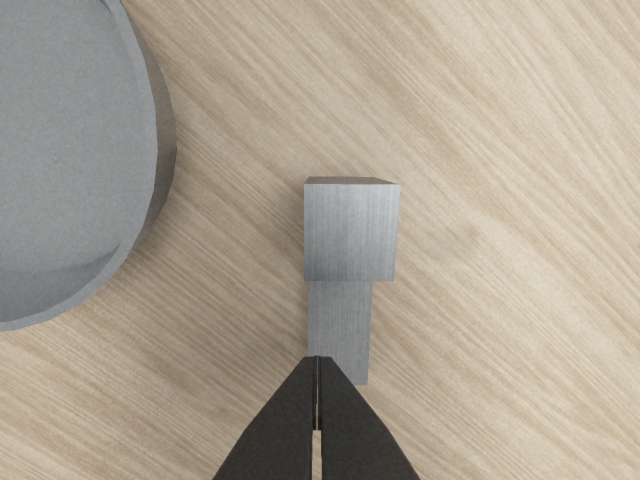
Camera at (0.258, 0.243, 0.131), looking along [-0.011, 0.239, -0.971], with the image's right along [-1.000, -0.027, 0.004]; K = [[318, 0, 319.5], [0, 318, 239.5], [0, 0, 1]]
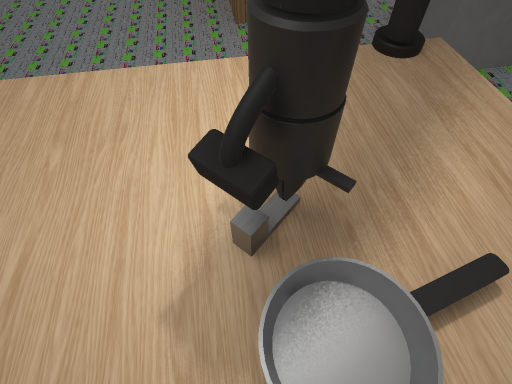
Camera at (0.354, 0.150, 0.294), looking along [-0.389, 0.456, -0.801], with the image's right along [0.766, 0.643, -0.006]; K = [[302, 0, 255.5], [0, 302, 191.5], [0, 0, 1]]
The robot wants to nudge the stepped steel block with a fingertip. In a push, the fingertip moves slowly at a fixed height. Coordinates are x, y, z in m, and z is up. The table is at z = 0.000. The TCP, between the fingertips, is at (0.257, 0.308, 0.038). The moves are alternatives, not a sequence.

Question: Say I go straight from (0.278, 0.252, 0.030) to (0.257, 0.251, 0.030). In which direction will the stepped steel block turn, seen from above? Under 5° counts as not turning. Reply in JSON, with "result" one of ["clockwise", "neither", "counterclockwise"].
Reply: {"result": "clockwise"}

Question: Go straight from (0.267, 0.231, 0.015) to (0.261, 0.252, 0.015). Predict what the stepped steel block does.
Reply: It slides along with almost no turn.

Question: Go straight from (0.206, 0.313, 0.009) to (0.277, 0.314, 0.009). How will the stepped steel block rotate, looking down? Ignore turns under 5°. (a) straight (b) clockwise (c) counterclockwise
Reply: b

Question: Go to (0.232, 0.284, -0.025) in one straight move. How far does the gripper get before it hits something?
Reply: About 0.031 m

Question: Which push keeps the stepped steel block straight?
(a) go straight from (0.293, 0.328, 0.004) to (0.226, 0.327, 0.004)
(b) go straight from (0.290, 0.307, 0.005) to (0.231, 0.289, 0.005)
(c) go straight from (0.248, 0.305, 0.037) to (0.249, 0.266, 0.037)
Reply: (c)

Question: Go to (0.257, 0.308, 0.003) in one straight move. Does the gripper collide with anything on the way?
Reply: Yes.
